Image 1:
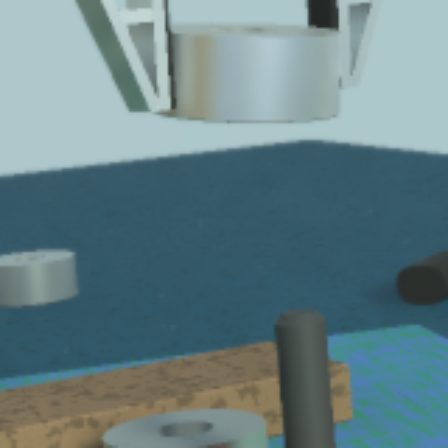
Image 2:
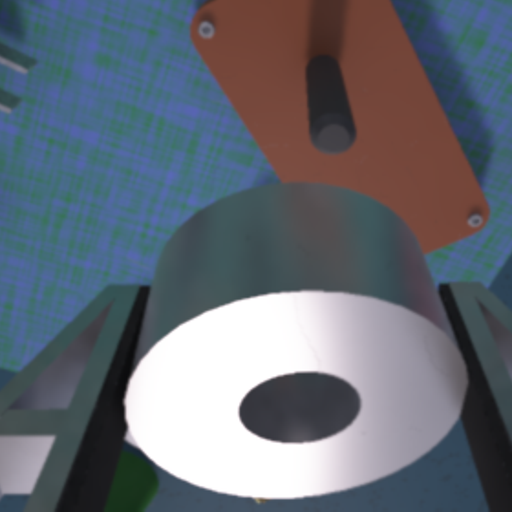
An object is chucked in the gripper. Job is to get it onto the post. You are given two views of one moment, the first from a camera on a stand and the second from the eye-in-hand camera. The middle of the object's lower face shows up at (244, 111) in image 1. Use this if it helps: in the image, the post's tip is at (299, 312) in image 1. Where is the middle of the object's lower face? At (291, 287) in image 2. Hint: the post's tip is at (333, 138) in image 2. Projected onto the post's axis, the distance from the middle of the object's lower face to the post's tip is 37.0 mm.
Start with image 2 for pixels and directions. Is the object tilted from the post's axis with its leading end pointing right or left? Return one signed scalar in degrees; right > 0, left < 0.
-3

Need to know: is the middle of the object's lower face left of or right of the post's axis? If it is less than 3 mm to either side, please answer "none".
left

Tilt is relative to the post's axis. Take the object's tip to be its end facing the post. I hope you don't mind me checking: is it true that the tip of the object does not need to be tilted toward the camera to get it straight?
Yes

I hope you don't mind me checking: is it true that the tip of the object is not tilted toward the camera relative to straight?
No
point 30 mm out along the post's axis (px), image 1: (285, 146)
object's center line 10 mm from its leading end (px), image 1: (245, 54)
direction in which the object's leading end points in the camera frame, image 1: [-0.03, 0.99, 0.13]
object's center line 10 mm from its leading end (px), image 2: (296, 366)
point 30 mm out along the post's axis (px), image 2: (351, 246)
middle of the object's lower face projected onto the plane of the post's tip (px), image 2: (291, 139)
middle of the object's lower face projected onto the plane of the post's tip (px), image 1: (262, 320)
